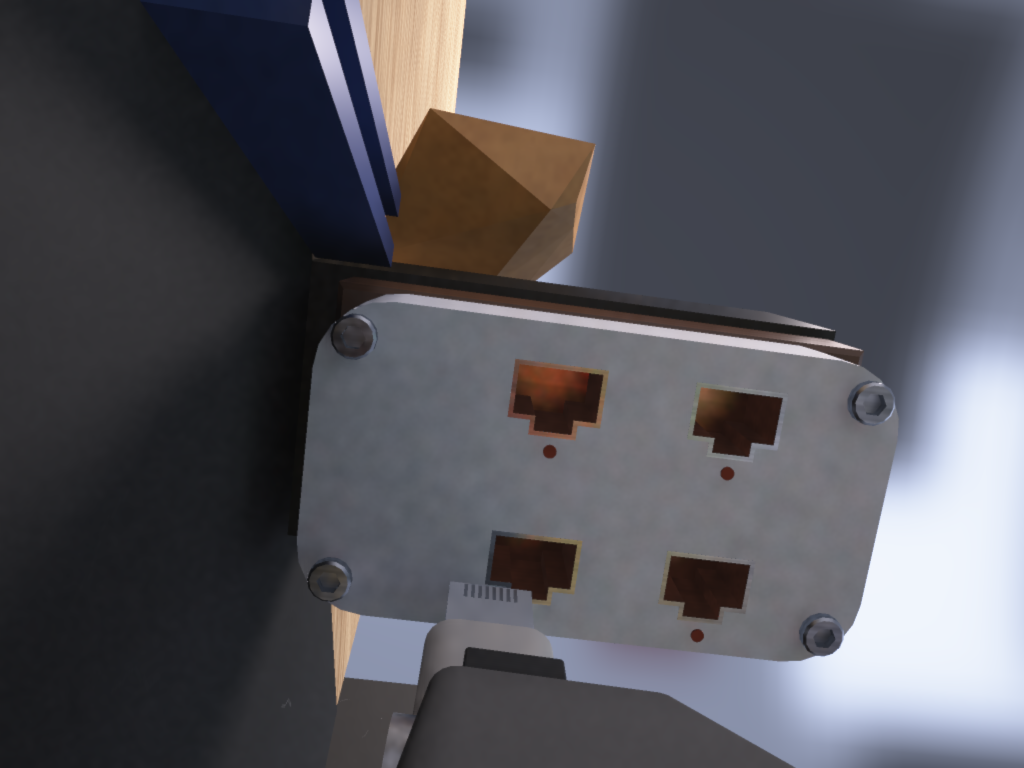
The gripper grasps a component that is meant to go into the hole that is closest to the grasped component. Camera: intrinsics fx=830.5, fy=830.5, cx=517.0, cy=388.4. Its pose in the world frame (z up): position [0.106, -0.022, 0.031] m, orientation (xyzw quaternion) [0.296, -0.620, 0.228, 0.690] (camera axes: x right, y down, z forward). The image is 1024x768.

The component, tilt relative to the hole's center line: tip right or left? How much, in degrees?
1 degree right
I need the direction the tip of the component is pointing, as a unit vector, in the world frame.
[-0.53, -0.85, 0.00]
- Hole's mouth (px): (533, 562)
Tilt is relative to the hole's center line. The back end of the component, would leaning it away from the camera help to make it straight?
No
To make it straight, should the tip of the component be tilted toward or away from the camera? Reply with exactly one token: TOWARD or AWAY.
AWAY
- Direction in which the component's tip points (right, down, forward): [-0.02, -0.25, 0.97]
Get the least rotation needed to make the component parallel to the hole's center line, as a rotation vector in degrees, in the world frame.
[0, 0, -4]
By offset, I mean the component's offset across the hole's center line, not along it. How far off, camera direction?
3.6 mm too far from the camera.
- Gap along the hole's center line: 6.1 mm
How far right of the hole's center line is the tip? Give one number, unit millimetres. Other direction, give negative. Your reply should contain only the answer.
-7.0
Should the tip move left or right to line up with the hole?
Right
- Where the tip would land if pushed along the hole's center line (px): (487, 588)
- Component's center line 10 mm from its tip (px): (486, 644)
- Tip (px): (487, 606)
